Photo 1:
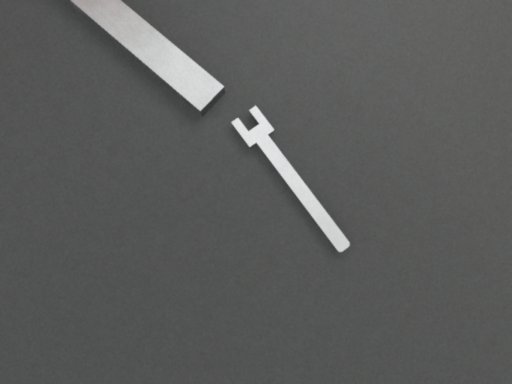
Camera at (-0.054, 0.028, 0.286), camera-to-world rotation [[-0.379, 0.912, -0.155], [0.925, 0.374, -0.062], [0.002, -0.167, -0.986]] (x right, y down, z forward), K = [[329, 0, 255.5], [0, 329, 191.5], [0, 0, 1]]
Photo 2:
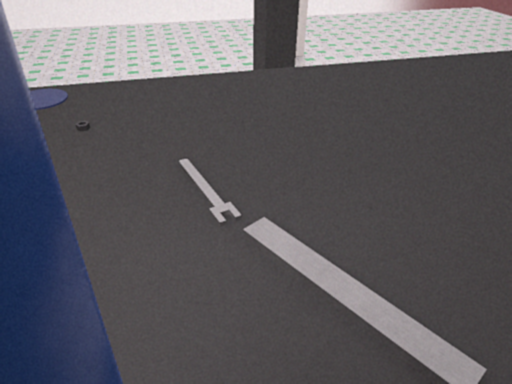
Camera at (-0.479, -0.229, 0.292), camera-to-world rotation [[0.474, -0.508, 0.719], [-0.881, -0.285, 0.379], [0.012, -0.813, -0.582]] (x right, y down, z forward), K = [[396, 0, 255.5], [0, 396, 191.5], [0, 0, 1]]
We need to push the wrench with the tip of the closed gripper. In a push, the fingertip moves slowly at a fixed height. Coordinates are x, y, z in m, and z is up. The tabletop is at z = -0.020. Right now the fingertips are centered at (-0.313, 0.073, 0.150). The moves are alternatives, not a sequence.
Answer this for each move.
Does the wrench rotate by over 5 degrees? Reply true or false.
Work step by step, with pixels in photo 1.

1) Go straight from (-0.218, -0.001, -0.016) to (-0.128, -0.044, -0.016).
Center of mass: (287, 173)
Path: (291, 80) to (215, 145)
Looking along the push, its line passes 0.067 m right of the center of mass.
Pushing on the right turns it counterclockwise.
Answer: true

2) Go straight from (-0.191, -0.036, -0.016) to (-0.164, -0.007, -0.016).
Center of mass: (287, 173)
Path: (247, 91) to (264, 126)
The line of the push goes through the center of mass.
That leaves almost no lever to turn it.
Answer: false

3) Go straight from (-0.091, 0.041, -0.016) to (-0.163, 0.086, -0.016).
Center of mass: (287, 173)
Path: (284, 215) to (355, 163)
Looking along the push, its line passes 0.029 m right of the center of mass.
Pushing on the right turns it counterclockwise.
Answer: true

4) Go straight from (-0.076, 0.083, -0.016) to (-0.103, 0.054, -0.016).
Center of mass: (287, 173)
Path: (321, 248) to (301, 208)
Looking along the push, its line passes 0.003 m left of the center of mass.
That leaves almost no lever to turn it.
Answer: false

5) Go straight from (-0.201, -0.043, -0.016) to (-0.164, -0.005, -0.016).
Center of mass: (287, 173)
Path: (245, 80) to (267, 127)
Looking along the push, its line passes 0.001 m left of the center of mass.
That leaves almost no lever to turn it.
Answer: false
